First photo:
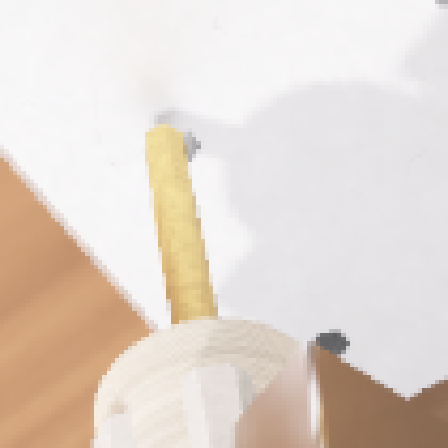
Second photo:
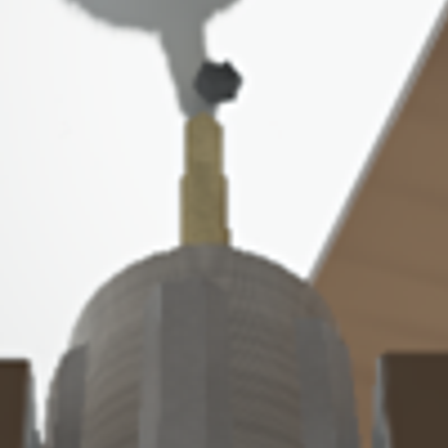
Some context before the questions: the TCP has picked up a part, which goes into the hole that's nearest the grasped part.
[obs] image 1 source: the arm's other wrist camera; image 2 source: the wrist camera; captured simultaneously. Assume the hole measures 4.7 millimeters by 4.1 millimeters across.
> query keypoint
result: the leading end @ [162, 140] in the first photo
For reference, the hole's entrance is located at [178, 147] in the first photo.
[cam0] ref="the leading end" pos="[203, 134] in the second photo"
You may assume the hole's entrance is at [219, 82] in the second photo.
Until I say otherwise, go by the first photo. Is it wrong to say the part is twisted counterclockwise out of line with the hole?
No

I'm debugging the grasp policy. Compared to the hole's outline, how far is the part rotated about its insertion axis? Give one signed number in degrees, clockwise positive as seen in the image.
-23.6°

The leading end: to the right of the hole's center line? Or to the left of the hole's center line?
left

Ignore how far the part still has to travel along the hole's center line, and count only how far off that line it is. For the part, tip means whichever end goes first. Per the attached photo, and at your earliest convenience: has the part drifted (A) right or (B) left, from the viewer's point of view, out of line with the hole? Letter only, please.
B

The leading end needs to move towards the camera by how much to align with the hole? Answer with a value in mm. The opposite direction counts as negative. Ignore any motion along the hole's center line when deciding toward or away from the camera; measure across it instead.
-3.3

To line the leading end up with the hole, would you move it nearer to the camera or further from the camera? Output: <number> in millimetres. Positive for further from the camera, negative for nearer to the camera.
+3.3
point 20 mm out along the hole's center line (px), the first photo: [201, 268]
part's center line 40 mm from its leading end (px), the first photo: [210, 408]
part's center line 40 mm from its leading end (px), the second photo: [206, 368]
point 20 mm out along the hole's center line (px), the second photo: [222, 184]
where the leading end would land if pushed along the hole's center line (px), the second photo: [203, 118]
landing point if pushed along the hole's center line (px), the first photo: [159, 122]

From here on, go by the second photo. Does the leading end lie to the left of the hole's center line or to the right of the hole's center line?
left
